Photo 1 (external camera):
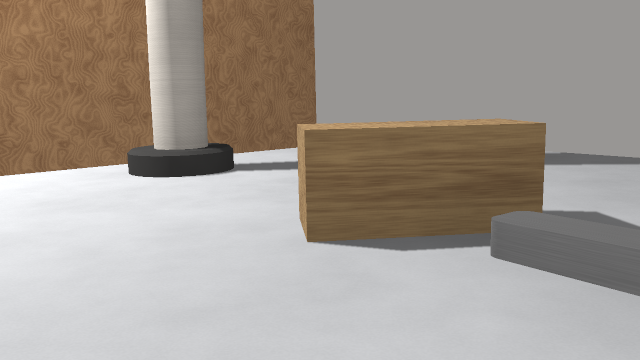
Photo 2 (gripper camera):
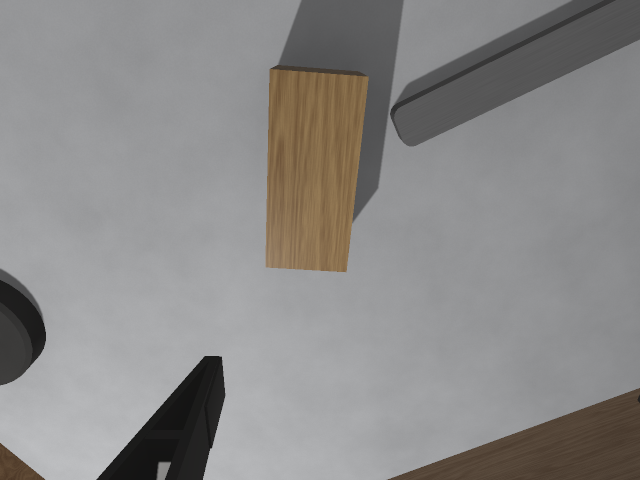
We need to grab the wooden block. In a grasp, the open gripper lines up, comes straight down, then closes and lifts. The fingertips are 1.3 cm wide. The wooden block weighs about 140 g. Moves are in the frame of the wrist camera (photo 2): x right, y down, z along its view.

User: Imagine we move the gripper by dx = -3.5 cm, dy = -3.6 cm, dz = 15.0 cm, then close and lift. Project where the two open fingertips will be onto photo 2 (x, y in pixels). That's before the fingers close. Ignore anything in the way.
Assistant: (222, 237) and (399, 240)

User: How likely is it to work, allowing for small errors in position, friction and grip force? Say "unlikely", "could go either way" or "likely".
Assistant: likely

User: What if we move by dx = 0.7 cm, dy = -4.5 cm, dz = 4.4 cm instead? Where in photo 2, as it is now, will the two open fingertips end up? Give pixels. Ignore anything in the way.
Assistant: (271, 211) and (571, 217)
